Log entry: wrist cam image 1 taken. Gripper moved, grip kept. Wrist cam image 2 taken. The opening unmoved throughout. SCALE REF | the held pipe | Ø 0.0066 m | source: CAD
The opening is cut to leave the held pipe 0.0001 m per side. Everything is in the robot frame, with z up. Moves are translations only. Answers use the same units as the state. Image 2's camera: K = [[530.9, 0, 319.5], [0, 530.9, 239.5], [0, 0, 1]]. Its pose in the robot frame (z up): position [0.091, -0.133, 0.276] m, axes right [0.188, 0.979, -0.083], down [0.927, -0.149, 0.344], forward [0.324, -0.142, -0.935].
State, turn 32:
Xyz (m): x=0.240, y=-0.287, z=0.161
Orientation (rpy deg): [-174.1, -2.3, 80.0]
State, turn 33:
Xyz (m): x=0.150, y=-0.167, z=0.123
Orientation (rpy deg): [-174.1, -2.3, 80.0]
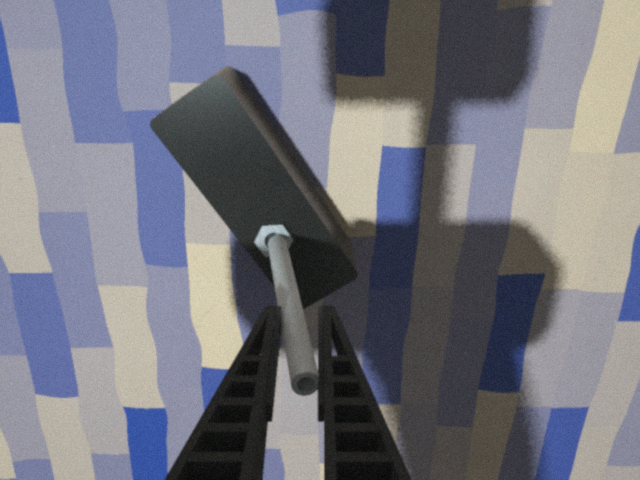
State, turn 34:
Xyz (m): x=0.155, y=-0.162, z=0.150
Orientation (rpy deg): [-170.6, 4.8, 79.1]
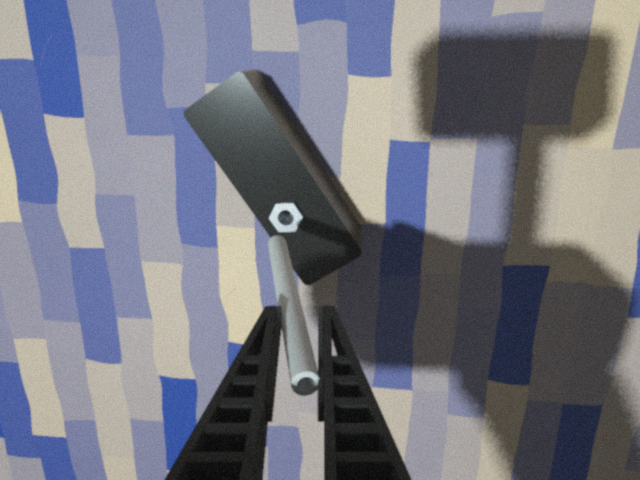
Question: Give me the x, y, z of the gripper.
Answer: x=0.155, y=-0.162, z=0.150
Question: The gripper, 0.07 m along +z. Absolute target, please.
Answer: x=0.155, y=-0.162, z=0.220
